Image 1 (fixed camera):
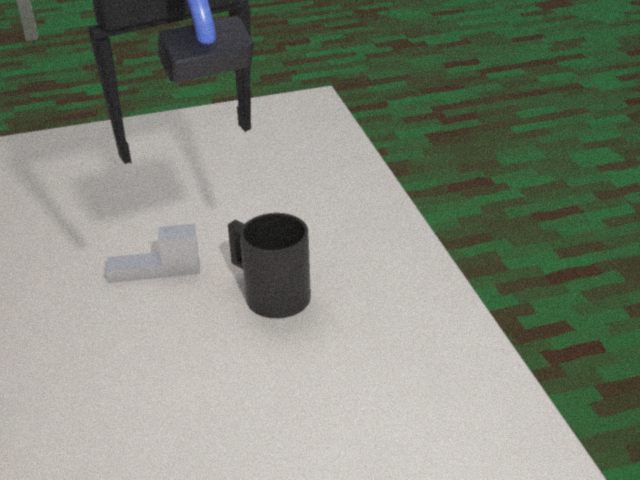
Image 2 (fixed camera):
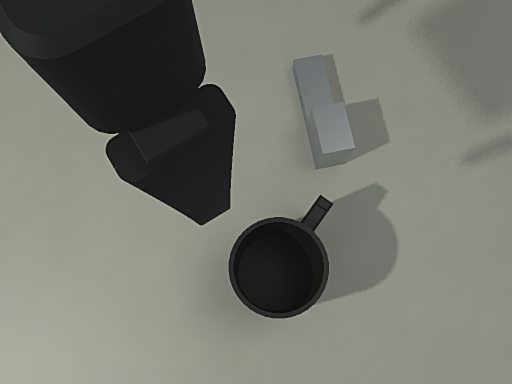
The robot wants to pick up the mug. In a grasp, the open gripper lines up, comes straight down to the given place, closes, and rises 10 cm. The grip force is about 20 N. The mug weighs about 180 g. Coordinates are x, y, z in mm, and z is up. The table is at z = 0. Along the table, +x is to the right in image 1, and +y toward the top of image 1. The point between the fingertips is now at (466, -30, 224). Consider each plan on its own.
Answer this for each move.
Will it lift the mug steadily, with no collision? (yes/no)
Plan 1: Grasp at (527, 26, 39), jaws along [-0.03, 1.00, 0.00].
yes
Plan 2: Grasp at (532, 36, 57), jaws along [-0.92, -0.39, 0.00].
yes
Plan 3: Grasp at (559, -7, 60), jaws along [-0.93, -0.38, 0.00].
no
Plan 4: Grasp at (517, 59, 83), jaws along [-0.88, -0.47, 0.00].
no
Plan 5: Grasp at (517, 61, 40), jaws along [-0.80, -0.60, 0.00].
yes
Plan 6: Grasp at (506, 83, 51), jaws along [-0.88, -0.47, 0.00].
yes
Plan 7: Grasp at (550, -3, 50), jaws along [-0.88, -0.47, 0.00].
no
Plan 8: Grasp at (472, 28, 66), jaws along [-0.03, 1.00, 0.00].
no
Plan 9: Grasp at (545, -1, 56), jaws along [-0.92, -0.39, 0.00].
no
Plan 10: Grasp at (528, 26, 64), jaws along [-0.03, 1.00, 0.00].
yes
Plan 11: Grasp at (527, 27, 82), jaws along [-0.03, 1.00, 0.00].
yes
